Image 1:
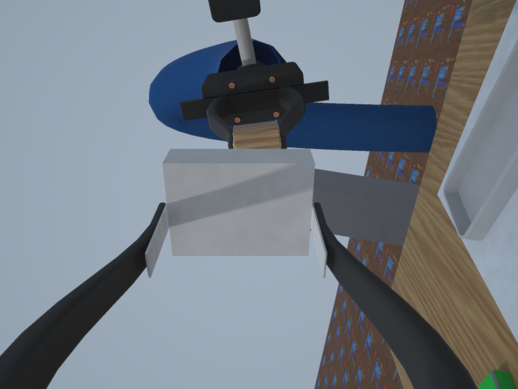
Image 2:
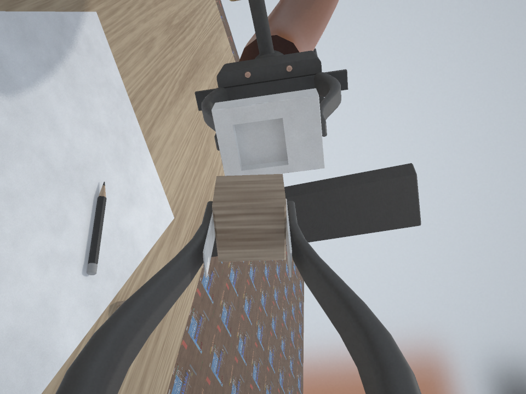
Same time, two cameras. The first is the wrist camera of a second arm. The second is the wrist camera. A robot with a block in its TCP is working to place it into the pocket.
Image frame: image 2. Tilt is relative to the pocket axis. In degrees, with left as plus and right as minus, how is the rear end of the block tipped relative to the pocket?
-2.7°
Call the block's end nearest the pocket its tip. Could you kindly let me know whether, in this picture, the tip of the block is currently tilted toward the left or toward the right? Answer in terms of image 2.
The tip is tilted toward the left.
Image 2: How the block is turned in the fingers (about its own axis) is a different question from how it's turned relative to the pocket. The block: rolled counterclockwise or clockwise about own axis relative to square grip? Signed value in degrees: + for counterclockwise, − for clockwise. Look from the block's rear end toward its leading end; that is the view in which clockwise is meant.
1.3
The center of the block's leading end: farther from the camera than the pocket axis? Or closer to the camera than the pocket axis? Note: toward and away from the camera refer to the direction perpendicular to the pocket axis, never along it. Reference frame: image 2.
farther
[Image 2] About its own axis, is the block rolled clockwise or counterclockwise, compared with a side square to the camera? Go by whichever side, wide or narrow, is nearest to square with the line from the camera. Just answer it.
counterclockwise
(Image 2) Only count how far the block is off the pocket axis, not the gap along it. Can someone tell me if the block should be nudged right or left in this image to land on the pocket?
It should be nudged right.
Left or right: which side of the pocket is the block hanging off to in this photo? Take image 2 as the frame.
left
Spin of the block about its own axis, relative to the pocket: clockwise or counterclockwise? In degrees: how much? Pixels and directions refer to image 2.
6.7° clockwise
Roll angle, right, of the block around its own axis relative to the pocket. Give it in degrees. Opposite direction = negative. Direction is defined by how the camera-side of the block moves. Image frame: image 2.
6.7
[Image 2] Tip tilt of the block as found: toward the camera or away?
As found, the tip is tilted 5.7° toward the camera.
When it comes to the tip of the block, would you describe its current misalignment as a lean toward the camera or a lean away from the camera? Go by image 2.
Toward
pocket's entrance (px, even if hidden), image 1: (252, 198)
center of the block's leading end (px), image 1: (258, 153)
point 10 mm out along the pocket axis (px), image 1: (252, 188)
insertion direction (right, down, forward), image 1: [0.00, 0.45, -0.89]
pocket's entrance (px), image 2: (261, 145)
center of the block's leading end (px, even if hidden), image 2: (251, 201)
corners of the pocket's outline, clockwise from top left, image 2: (232, 124), (282, 118), (288, 164), (241, 170)
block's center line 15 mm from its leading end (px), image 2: (250, 223)
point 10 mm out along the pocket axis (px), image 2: (260, 151)
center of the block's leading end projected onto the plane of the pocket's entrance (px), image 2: (256, 149)
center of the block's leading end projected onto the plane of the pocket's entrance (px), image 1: (259, 203)
